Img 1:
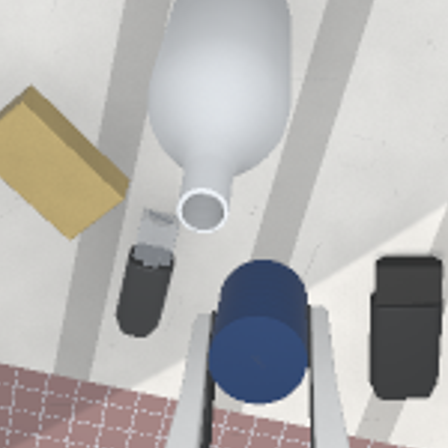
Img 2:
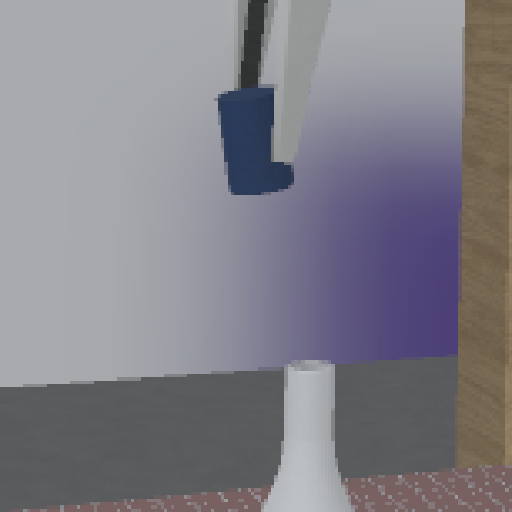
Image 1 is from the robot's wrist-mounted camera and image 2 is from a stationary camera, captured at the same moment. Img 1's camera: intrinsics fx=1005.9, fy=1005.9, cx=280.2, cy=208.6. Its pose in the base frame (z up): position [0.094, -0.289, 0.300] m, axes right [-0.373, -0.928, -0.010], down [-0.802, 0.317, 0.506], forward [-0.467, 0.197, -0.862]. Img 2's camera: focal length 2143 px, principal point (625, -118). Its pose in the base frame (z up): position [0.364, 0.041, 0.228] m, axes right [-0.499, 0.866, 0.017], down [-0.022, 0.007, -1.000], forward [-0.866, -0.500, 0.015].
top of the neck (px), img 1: (202, 211)
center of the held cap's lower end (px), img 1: (263, 298)
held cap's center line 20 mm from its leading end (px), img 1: (257, 360)
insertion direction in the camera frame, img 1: [0.01, -0.51, 0.86]
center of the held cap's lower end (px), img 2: (262, 187)
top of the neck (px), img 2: (310, 365)
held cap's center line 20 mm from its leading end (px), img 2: (249, 94)
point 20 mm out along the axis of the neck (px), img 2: (312, 268)
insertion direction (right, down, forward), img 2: [-0.02, 1.00, -0.02]
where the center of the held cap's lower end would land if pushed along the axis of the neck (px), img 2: (258, 358)
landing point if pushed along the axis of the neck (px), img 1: (268, 188)
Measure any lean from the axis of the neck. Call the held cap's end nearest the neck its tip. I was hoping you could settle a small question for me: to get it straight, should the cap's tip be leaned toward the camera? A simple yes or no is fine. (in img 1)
Yes
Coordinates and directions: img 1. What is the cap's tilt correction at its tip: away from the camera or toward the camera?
The tip needs 10° toward the camera.
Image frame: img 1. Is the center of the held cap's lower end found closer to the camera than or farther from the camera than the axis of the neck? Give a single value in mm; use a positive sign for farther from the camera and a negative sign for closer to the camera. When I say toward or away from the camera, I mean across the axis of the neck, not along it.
-6.4
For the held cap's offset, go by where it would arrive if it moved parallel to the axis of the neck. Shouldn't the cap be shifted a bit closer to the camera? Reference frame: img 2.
Yes
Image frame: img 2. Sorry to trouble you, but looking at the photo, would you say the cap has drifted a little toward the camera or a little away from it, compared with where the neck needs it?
away
